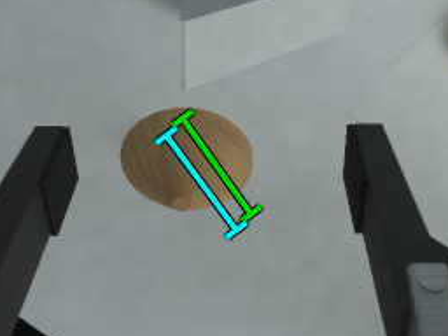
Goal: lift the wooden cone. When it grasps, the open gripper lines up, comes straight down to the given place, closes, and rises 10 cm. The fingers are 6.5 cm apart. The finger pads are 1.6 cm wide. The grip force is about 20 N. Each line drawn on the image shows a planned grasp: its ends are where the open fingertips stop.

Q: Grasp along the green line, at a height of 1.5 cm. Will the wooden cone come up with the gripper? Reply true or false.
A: false
